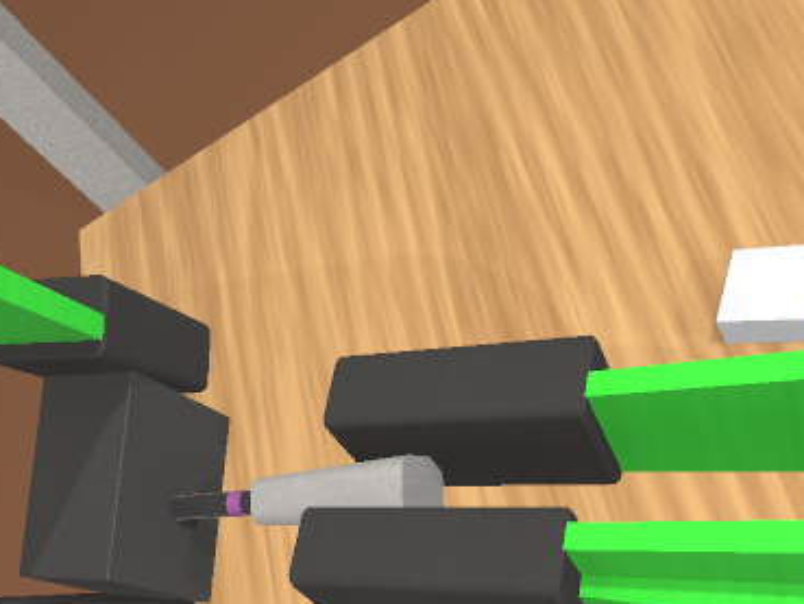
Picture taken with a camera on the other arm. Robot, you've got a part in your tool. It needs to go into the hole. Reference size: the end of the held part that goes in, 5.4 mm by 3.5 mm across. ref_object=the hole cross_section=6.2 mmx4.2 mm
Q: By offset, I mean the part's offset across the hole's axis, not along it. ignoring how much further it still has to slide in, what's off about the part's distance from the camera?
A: it's too close
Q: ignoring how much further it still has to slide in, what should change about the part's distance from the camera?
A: make it farther
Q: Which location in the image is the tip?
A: (179, 507)
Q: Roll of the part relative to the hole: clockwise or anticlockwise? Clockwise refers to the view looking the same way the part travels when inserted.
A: Anticlockwise
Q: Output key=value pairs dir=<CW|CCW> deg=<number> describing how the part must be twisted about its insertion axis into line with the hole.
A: dir=CW deg=11.0
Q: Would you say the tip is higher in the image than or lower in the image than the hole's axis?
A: Higher
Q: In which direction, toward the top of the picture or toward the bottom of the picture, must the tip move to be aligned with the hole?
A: Down
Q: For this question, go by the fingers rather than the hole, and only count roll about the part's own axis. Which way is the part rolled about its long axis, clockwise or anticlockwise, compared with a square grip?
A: Anticlockwise
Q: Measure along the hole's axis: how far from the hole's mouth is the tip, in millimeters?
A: 0 mm
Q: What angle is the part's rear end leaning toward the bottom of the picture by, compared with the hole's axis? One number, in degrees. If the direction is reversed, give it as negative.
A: -3.3
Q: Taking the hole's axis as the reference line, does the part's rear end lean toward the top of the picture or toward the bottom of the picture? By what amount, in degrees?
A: Up, 3.3°
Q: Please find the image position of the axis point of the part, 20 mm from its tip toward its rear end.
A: (302, 499)
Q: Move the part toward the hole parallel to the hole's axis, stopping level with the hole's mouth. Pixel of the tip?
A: (178, 507)
